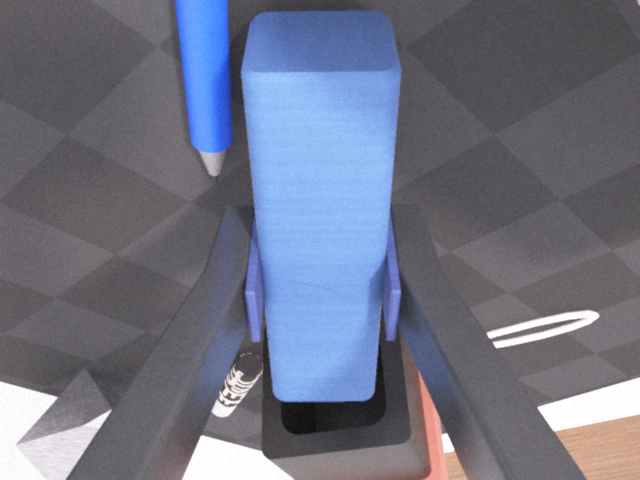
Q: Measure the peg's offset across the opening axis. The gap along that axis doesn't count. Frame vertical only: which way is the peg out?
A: Toward the top

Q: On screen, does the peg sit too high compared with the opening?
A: Yes

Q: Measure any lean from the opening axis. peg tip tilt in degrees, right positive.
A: -15

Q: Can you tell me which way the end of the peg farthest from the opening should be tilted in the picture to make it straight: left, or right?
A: Left

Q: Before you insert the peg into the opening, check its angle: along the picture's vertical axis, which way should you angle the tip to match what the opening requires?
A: Up

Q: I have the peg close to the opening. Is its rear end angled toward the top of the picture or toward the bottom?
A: Top

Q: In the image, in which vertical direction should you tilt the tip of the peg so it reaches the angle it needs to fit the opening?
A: Up
